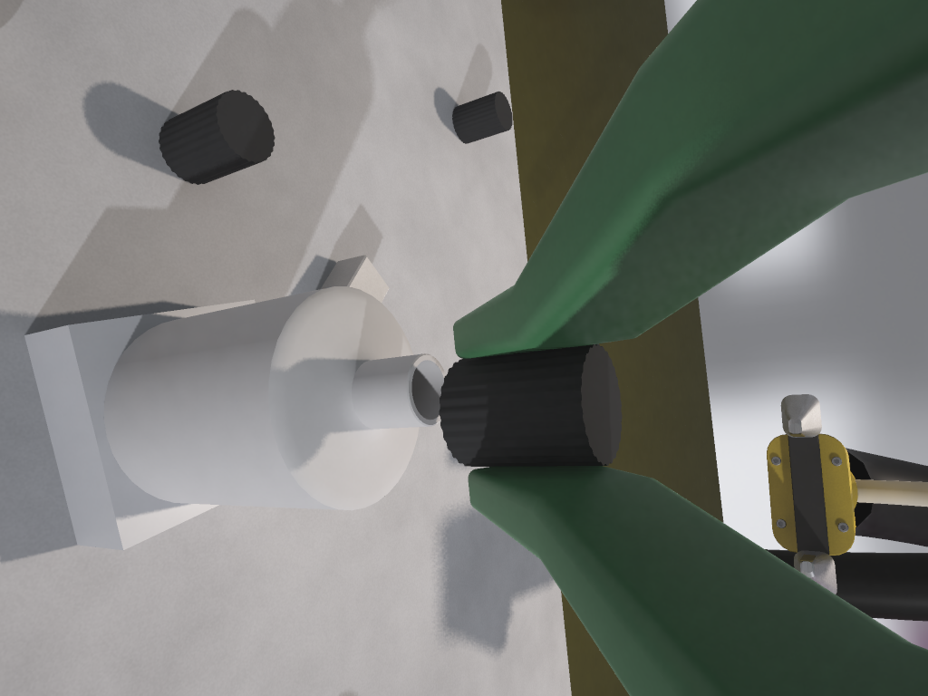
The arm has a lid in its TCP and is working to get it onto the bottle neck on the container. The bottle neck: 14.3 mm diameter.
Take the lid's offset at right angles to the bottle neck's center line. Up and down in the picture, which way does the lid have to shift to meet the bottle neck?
Up

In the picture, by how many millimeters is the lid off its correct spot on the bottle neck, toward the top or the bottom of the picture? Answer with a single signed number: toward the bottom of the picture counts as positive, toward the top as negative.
+4.8 mm

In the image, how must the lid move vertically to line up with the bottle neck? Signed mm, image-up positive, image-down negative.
+4.8 mm
